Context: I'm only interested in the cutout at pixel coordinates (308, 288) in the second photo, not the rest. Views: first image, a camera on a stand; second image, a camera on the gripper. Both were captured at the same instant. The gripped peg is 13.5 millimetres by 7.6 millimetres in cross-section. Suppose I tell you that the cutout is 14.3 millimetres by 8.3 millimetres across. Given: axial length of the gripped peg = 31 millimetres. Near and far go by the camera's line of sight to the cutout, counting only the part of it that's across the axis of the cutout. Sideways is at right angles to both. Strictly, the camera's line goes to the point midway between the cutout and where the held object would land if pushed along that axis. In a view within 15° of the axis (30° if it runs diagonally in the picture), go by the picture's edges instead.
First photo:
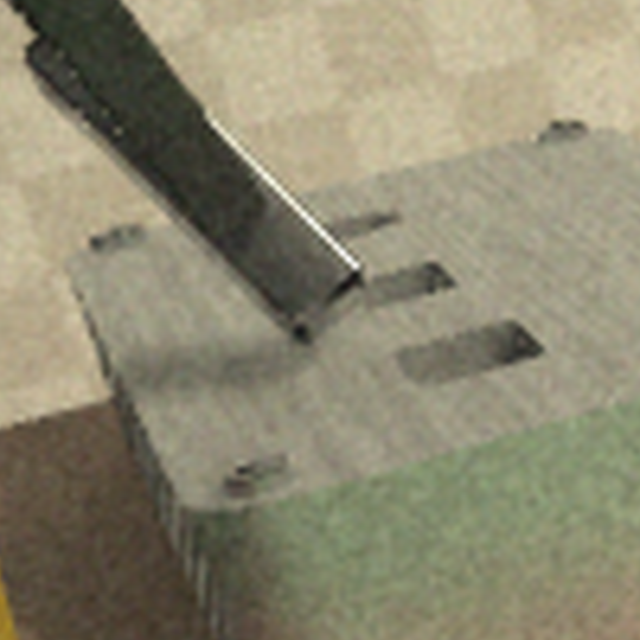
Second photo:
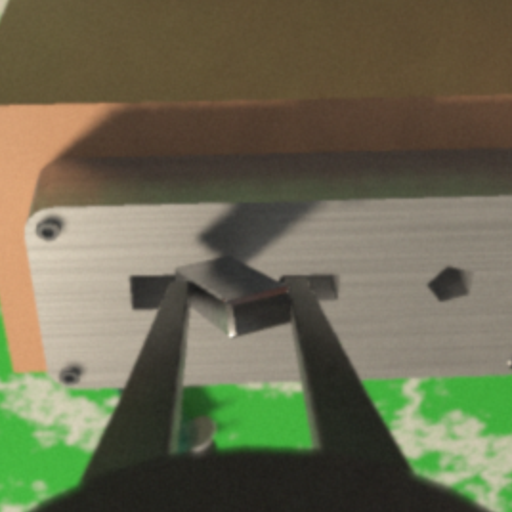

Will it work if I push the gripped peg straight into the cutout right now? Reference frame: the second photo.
Not yet. Swing the gripped peg's rear end 23 degrees to the left and 24 degrees away from the viewer, pivoting on its tip. Shift the gripped peg 24 mm to the right and 11 mm away from the viewer. Then slide it straight in.

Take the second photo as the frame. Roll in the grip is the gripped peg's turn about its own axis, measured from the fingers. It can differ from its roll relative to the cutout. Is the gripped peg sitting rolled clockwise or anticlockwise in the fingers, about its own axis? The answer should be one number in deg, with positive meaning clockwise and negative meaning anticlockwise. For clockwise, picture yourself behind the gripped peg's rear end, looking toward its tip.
-5
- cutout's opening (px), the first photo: [402, 284]
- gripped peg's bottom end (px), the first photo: [336, 313]
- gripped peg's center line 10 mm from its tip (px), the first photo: [250, 227]
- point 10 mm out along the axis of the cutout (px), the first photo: [371, 184]
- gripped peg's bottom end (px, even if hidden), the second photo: [203, 276]
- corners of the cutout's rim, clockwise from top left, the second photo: [279, 275], [340, 273], [337, 300], [278, 302]
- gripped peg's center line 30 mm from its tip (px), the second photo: [259, 311]
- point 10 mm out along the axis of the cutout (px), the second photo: [314, 317]
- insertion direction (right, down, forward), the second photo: [-0.04, -0.57, 0.82]
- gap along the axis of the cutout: 4 mm
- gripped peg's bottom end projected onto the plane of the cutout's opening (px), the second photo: [202, 264]
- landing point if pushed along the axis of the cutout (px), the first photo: [350, 359]

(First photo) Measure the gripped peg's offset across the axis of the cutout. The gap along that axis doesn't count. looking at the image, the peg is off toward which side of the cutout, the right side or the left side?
the left side

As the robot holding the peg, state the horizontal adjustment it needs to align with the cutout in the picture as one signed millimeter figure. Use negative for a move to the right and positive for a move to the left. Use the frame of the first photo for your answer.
-6 mm
